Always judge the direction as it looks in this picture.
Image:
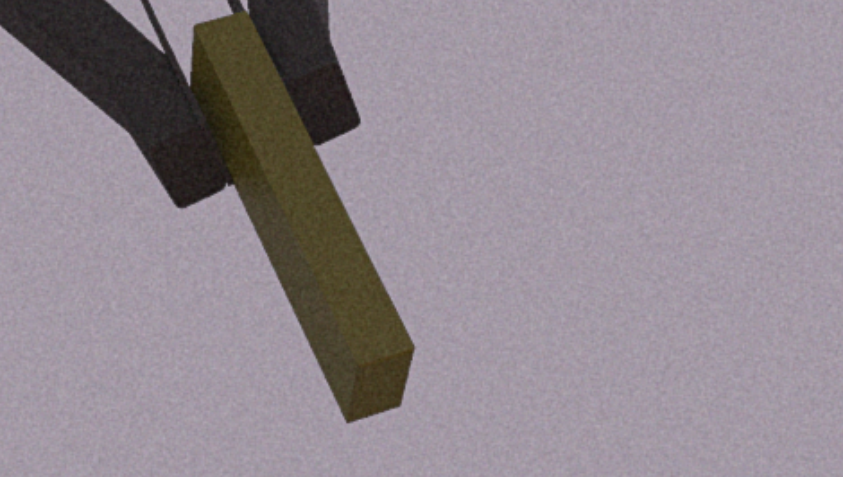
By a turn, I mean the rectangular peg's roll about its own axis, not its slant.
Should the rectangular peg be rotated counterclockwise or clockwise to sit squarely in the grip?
Counterclockwise
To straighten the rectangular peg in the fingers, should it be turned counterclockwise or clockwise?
Counterclockwise
